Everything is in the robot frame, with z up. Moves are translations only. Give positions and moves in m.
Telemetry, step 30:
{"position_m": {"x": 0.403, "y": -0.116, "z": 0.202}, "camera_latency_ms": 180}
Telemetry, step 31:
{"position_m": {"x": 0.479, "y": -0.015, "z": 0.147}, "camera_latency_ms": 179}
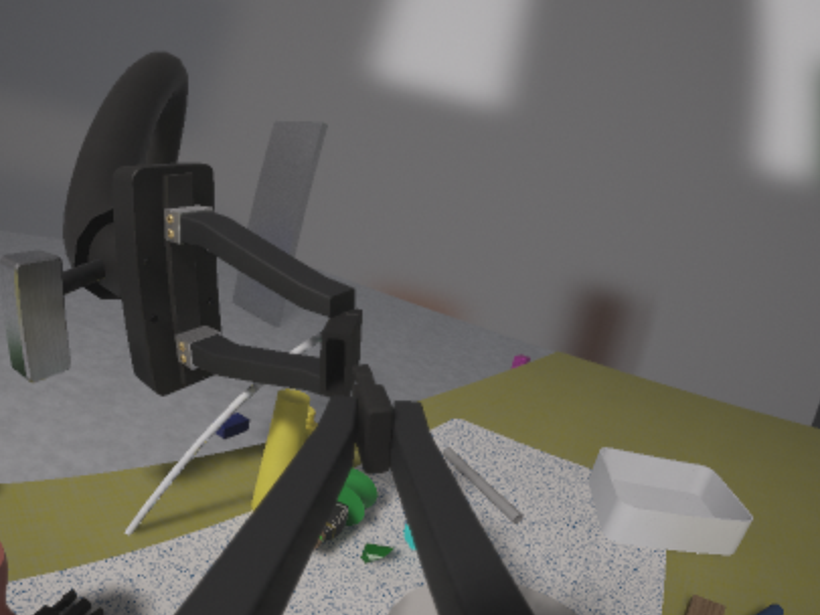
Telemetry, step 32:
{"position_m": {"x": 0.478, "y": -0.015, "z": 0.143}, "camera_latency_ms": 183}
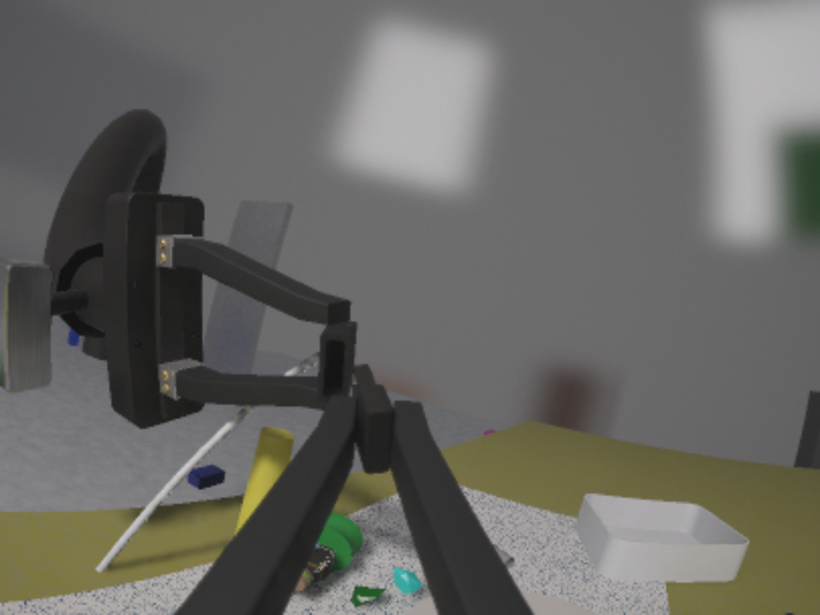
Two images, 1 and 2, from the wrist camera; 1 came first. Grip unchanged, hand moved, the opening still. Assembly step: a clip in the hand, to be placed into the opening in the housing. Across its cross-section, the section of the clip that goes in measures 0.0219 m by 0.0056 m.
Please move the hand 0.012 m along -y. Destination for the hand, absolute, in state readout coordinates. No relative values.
{"x": 0.478, "y": -0.027, "z": 0.143}
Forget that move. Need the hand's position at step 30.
{"x": 0.403, "y": -0.116, "z": 0.202}
